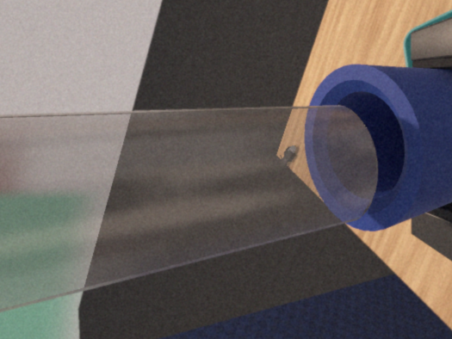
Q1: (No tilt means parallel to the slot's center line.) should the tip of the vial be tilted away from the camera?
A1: yes
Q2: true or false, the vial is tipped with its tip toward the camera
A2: true
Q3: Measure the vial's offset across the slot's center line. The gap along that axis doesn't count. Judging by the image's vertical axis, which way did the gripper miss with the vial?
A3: Down
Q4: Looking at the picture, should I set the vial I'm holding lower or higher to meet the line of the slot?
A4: higher
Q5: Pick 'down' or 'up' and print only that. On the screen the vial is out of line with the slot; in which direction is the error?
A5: down
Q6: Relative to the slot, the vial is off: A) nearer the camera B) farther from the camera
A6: A
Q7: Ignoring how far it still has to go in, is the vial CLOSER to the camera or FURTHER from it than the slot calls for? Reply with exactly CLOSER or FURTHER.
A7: CLOSER
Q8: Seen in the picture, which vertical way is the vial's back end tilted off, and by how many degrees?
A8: Up, 2°
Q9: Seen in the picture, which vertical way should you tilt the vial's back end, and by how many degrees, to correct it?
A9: Down, 2°
